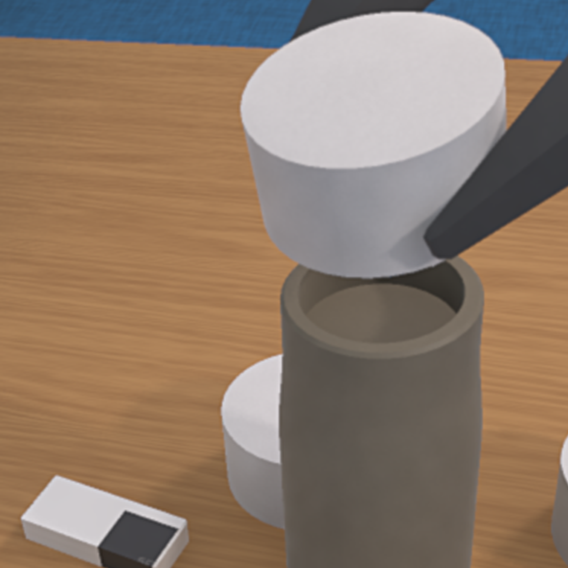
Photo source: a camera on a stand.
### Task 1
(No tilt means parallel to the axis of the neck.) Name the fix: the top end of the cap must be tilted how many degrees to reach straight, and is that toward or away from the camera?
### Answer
6 degrees away from the camera

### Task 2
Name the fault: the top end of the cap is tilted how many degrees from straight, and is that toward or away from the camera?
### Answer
6 degrees toward the camera

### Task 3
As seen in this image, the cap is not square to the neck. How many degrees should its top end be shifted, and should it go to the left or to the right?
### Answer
6 degrees, to the right

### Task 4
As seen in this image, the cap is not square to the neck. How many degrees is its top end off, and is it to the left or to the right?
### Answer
6 degrees, to the left
